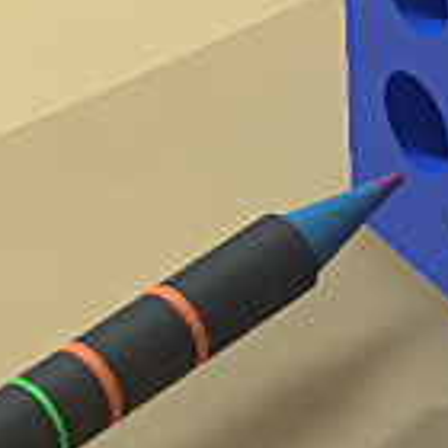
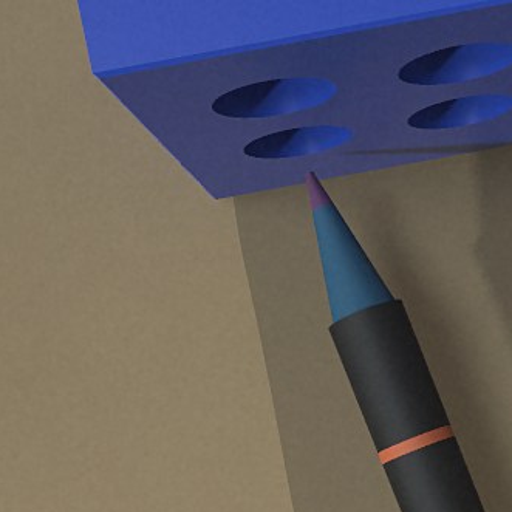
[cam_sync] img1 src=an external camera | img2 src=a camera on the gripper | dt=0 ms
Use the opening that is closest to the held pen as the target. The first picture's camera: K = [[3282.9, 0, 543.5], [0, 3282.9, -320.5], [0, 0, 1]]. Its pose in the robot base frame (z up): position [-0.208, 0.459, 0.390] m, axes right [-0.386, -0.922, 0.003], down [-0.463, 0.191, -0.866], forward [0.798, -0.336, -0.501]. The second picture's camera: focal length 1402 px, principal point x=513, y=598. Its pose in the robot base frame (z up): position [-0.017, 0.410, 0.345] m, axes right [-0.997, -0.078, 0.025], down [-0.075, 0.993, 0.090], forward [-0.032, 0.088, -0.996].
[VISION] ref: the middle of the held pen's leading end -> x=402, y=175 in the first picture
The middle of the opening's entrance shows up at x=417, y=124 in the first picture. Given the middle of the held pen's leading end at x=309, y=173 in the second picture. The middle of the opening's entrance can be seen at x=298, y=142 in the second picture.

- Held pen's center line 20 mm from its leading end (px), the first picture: x=232, y=289
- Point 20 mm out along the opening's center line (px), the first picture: x=219, y=216
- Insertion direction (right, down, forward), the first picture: [0.79, -0.30, 0.53]
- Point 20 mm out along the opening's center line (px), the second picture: x=342, y=366
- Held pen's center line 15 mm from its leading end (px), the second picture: x=369, y=326
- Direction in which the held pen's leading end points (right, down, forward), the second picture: [-0.36, -0.93, -0.08]
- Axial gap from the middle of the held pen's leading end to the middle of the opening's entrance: 1.7 mm
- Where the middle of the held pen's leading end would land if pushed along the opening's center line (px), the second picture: x=305, y=154
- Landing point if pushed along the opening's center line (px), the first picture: x=418, y=168
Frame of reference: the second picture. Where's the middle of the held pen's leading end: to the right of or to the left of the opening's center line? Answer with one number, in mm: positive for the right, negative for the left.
0.4
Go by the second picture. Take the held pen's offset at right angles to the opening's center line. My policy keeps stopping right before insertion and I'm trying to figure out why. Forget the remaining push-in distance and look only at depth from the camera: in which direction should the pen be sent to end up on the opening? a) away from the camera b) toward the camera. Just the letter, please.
b
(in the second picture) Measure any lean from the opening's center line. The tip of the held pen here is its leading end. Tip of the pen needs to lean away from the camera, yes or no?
No
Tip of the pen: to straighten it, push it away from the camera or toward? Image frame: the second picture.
Toward
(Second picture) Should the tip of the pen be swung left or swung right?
It should be swung right.
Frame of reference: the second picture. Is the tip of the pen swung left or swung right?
It's swung left.
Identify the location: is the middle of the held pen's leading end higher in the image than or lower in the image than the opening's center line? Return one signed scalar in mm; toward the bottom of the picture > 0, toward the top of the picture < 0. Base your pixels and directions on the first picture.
3.4
